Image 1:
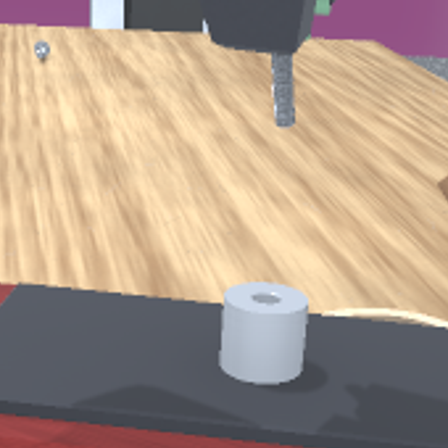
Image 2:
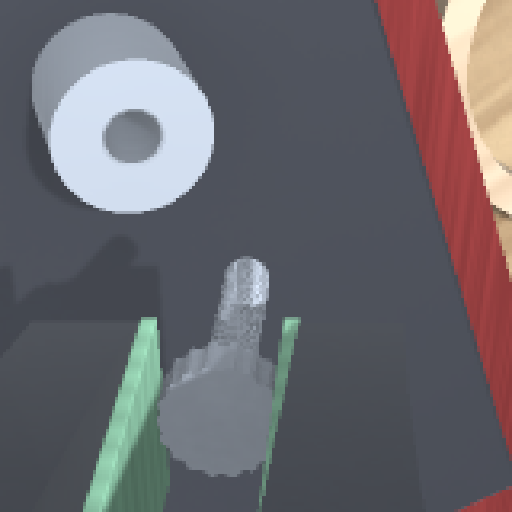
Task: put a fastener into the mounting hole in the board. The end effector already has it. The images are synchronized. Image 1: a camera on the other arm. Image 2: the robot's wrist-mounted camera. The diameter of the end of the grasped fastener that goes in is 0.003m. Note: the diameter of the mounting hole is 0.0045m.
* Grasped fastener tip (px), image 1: [285, 123]
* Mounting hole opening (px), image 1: [266, 297]
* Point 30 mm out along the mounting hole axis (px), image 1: [283, 100]
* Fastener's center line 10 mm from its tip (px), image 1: [281, 58]
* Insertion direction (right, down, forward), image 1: [-0.08, 0.89, 0.45]
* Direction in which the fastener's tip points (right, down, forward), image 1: [0.06, 0.72, 0.69]
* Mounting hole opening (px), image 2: [133, 138]
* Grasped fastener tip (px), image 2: [247, 277]
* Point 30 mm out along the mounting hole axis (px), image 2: [218, 315]
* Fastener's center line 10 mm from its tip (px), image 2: [233, 352]
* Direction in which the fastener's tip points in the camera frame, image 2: [-0.01, -0.48, 0.88]
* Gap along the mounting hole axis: 26.2 mm
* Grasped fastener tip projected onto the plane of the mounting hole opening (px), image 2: [168, 129]
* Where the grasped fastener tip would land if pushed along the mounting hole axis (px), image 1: [270, 291]

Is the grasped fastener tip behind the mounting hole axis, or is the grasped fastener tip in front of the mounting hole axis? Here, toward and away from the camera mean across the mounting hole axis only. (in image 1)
Behind

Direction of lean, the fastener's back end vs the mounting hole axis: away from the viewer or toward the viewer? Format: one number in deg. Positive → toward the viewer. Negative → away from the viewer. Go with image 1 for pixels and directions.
17.2
